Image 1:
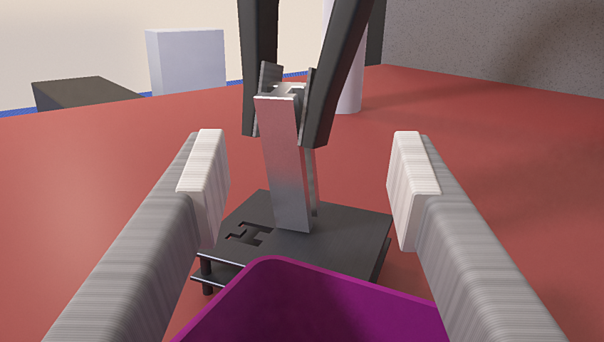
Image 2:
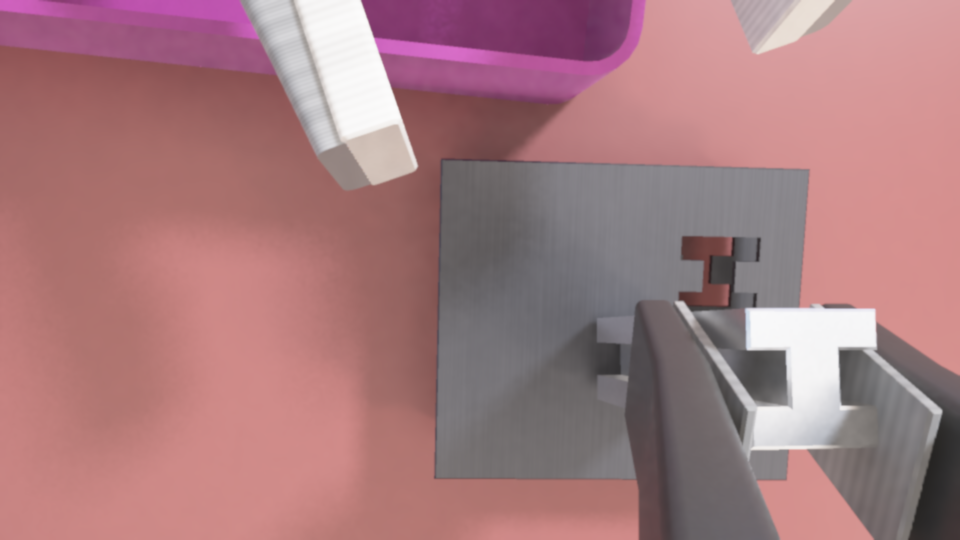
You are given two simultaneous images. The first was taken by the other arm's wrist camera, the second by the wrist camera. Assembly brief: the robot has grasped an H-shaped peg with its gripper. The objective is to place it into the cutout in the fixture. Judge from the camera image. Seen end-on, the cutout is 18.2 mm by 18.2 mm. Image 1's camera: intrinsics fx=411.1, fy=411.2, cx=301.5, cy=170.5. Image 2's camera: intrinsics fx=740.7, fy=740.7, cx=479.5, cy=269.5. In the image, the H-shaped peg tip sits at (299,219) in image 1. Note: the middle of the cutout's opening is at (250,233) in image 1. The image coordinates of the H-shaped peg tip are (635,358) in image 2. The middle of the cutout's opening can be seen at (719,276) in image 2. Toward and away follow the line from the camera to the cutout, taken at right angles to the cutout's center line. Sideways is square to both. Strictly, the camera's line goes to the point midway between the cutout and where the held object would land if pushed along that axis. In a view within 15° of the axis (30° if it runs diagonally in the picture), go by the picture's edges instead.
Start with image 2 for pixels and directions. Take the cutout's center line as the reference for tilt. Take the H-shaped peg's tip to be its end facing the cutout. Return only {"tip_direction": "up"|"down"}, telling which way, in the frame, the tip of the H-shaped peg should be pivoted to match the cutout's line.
{"tip_direction": "up"}
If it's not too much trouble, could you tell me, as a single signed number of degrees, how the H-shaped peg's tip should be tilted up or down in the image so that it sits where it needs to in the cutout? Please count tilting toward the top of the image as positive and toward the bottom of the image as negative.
+11°
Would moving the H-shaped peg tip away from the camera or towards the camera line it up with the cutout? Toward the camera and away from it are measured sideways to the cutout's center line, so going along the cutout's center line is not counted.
away
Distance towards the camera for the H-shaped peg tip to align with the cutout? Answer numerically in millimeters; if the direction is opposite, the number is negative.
-8.3
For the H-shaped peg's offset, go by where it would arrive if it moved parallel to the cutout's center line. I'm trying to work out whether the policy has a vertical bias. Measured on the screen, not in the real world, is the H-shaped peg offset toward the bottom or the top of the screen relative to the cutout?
Bottom
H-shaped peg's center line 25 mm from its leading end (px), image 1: (293,179)
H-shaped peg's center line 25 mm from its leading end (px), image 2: (678,363)
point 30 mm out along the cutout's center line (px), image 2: (779,295)
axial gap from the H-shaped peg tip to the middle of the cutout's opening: 2.3 mm
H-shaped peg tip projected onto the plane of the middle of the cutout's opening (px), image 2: (633,356)
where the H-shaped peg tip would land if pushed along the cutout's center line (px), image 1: (298,223)
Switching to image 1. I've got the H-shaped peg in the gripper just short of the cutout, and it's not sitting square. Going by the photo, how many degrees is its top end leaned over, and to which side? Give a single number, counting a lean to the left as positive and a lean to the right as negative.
8°
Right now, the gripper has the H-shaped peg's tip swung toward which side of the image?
Right
